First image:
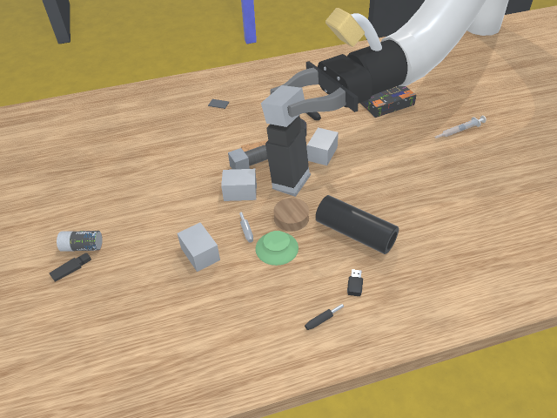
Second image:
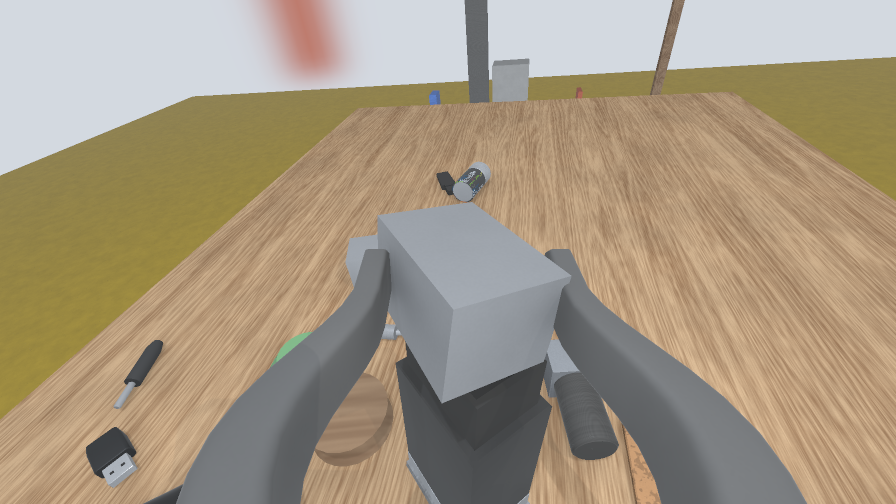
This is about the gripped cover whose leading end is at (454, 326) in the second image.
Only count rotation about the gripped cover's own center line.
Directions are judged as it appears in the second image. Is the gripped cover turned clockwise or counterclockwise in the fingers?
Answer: Counterclockwise
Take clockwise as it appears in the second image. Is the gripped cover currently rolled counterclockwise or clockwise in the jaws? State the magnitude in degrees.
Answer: Counterclockwise, 28°
